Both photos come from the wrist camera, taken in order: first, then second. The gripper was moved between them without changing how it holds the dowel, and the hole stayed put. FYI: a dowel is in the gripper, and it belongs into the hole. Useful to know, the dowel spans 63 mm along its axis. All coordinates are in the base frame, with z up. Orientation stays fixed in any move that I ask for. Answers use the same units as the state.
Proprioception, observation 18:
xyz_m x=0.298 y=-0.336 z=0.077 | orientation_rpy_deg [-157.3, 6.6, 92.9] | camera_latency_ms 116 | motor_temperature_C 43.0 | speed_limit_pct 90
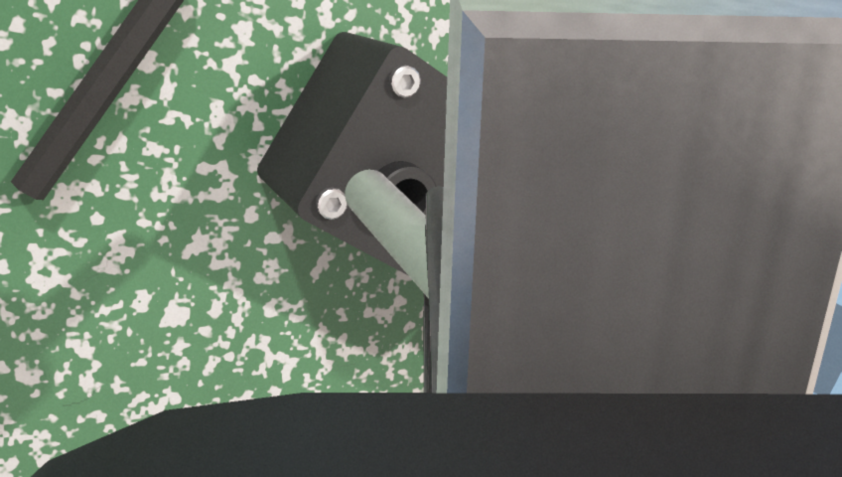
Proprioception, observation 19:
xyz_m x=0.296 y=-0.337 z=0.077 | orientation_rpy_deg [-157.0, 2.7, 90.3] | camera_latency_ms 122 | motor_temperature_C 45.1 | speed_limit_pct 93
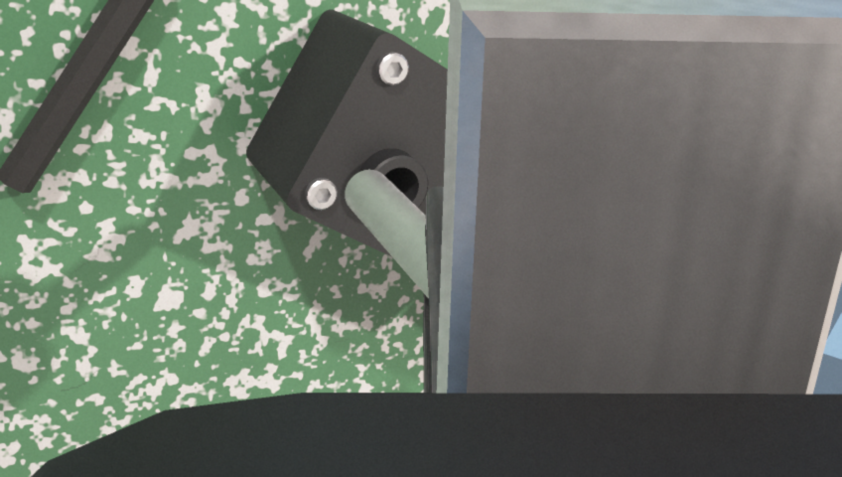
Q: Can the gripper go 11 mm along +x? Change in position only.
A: x=0.011 y=0.000 z=0.000

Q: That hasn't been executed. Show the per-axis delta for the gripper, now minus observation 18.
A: x=-0.002 y=-0.001 z=0.000
